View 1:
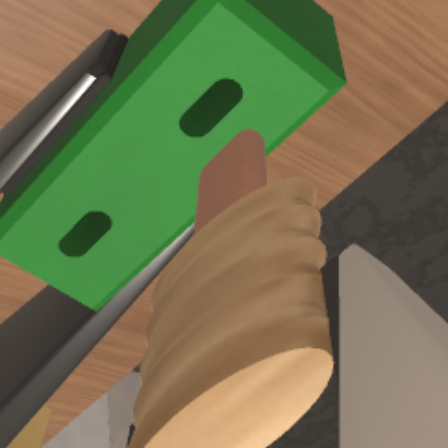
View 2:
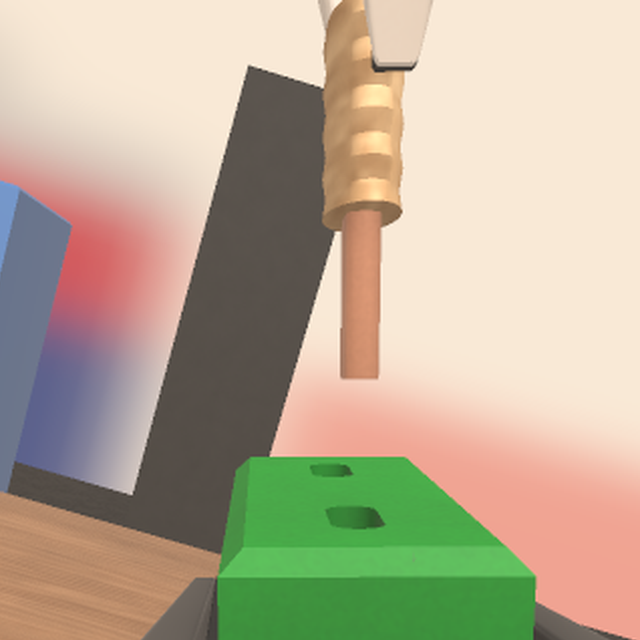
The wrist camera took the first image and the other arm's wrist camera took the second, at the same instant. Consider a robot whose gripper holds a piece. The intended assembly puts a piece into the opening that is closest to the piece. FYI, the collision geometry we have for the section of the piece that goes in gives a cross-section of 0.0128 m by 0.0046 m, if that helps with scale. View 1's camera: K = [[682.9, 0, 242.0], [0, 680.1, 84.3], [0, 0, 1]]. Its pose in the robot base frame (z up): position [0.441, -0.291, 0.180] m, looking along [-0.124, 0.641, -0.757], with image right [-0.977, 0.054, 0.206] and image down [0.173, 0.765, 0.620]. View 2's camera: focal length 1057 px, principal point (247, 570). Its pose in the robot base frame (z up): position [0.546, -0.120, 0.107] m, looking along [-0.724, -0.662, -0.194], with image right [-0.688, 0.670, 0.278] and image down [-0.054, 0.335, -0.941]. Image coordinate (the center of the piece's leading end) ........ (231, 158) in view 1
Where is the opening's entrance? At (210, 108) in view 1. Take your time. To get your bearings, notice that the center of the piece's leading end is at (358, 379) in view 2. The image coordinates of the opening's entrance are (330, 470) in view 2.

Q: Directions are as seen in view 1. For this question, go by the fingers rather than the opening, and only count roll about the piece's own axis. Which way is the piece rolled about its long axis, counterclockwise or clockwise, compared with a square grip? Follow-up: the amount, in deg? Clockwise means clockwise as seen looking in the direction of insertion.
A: 0.0°
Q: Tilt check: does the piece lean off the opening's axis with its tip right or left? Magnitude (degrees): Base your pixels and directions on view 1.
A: 1.4° left
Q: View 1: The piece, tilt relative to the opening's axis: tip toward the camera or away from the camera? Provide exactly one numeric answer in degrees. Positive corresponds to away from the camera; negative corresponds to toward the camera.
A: 1.9
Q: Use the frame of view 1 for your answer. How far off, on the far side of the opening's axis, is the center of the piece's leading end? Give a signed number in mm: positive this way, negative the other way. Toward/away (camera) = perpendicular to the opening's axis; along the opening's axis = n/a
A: 1
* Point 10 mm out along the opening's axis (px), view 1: (206, 142)
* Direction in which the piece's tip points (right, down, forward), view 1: [0.00, -0.47, 0.89]
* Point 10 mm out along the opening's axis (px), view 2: (331, 397)
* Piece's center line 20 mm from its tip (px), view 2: (360, 228)
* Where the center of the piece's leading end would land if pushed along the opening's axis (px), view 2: (357, 468)
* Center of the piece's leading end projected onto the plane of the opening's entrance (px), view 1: (234, 115)
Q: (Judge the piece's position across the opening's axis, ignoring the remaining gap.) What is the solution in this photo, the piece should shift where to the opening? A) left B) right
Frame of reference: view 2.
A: A
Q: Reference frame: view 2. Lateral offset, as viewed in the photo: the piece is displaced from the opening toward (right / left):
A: Right
